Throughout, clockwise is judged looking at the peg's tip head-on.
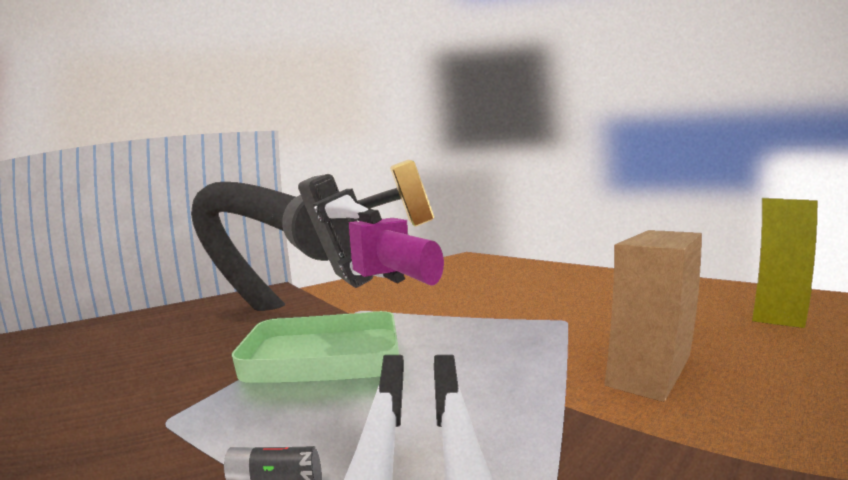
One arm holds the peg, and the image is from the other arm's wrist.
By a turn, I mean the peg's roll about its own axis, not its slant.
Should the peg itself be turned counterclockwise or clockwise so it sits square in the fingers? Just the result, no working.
Counterclockwise
